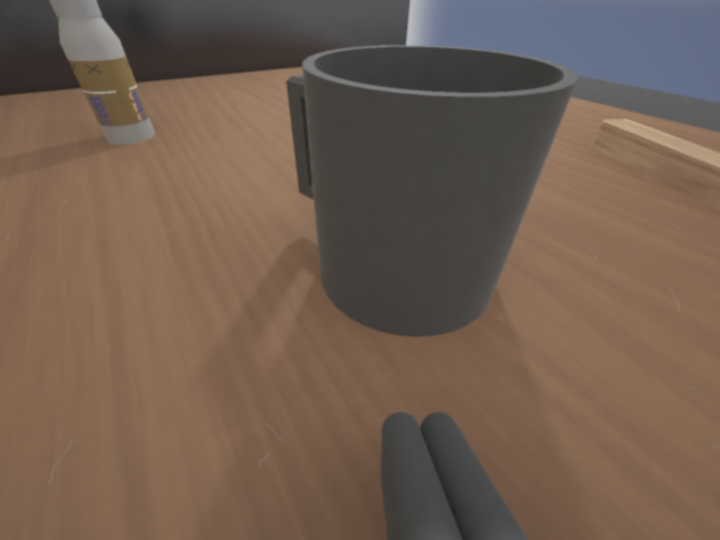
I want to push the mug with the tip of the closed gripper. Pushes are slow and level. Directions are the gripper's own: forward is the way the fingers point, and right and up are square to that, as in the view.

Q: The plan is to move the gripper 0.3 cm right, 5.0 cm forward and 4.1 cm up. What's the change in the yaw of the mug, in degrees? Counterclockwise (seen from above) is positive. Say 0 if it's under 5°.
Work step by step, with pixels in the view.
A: The push goes from [417, 452] to [402, 286].
In the view, it goes mostly up.
The center of mass is at [403, 198]. Projected to the push's height, it's at [398, 243].
The push's line passes through the center of mass.
Pushing up, through the center of mass, slides it with almost no turn.
Answer: 0

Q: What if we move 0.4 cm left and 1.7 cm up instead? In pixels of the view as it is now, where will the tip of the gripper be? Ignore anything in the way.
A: [402, 389]
